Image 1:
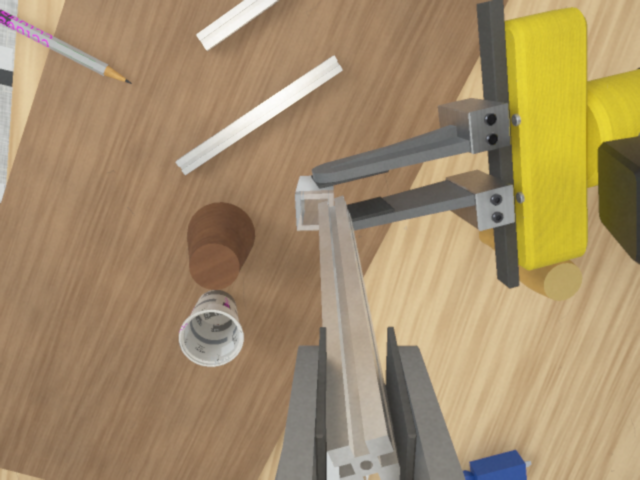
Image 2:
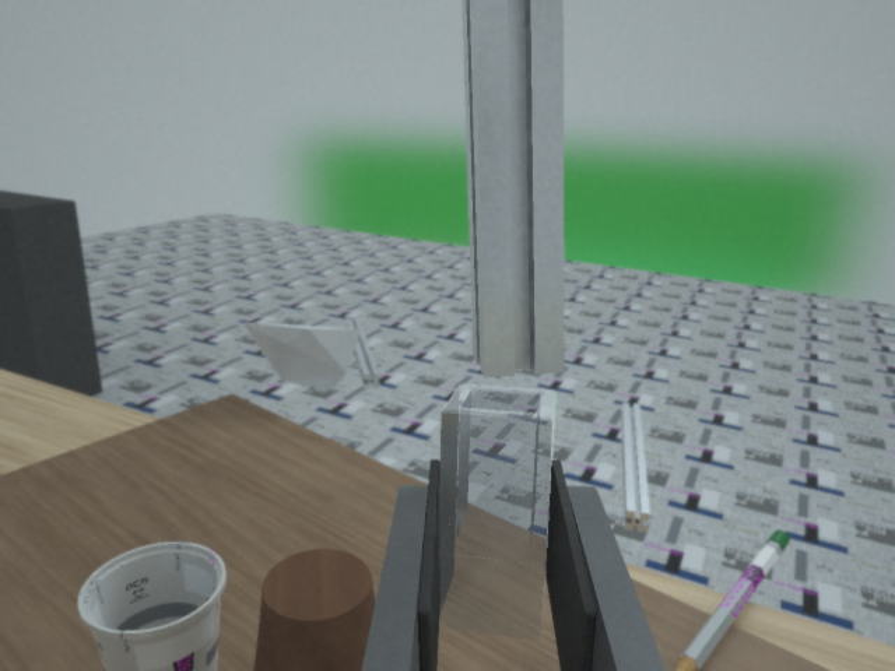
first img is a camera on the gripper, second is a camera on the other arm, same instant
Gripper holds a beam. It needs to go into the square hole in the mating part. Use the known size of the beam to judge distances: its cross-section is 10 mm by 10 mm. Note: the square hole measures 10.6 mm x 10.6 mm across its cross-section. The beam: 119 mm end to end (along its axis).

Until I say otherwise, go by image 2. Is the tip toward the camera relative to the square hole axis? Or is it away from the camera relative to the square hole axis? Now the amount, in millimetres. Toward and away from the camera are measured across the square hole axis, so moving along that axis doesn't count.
toward, 8.1 mm

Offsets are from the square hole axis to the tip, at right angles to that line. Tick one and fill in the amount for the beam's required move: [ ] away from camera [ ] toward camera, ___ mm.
Away from camera, 8.1 mm

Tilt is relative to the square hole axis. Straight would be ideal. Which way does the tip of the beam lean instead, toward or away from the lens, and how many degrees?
Away from the lens, 2°
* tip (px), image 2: (516, 365)

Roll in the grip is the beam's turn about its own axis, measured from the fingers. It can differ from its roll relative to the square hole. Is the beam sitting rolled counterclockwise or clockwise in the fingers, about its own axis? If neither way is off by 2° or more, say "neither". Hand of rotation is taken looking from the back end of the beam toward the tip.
counterclockwise
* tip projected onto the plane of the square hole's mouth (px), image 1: (334, 206)
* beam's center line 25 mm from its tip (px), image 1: (338, 237)
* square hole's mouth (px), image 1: (314, 212)
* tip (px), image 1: (334, 211)

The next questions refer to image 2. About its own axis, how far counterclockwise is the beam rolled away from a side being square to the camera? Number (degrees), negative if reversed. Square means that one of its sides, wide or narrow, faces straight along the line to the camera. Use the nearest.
+12
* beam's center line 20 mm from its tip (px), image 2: (513, 210)
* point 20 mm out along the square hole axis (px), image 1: (312, 229)

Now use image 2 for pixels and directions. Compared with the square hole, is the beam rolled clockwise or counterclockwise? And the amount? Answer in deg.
counterclockwise, 17°
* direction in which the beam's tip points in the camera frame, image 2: [0.04, 0.98, 0.21]
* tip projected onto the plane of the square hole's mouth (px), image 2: (514, 416)
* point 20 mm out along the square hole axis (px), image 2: (507, 260)
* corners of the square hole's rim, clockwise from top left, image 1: (300, 200), (327, 199), (328, 224), (302, 225)

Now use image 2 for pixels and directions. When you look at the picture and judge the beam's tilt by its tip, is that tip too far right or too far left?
The tip is too far right.

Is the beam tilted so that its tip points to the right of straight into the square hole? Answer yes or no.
yes
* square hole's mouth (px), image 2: (502, 399)
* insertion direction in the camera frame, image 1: [0.02, -0.35, 0.94]
